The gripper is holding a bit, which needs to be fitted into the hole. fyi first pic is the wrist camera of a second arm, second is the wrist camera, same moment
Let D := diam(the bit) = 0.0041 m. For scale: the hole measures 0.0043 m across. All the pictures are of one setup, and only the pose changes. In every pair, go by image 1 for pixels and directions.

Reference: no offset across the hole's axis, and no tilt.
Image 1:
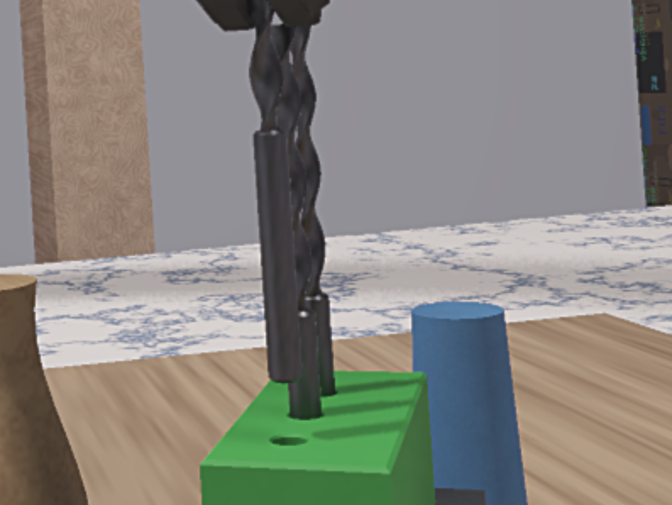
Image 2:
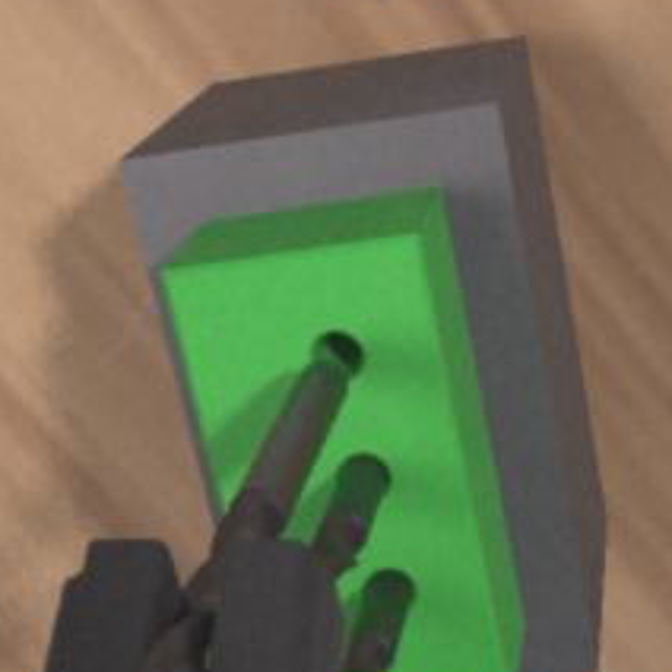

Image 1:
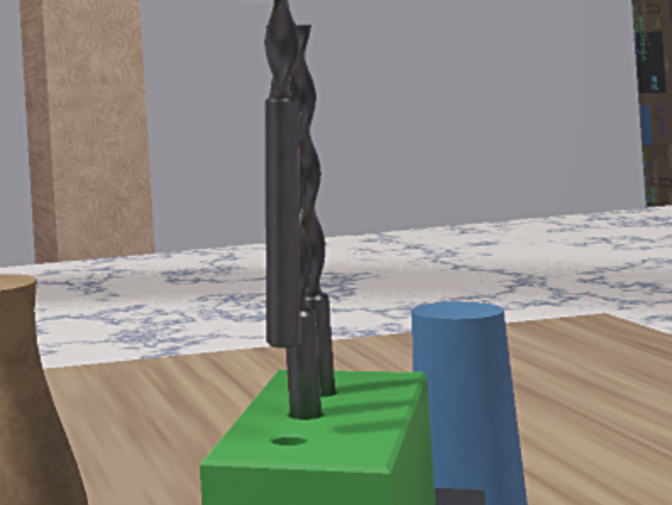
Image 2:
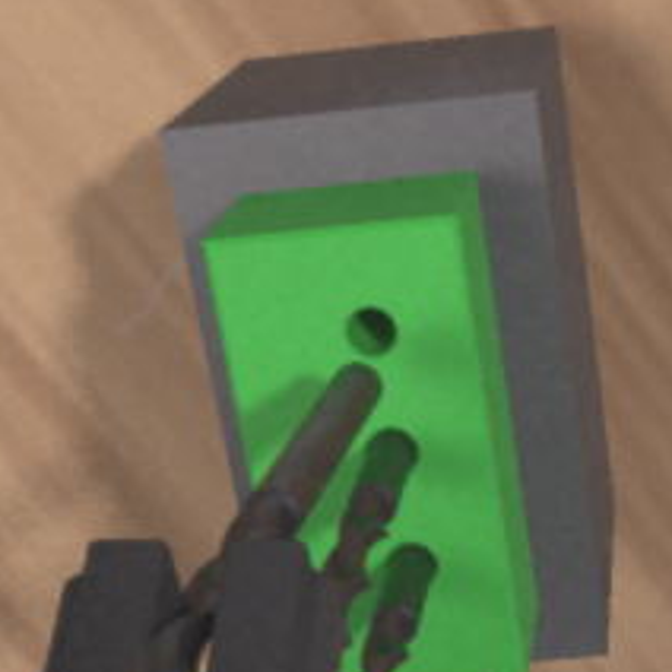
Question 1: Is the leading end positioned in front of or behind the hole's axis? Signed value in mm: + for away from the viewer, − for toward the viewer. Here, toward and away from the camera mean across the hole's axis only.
1.2
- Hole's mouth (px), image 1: (289, 439)
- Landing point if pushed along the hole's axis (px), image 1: (288, 436)
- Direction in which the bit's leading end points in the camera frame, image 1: [0.01, 1.00, 0.01]
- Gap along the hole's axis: 11.1 mm
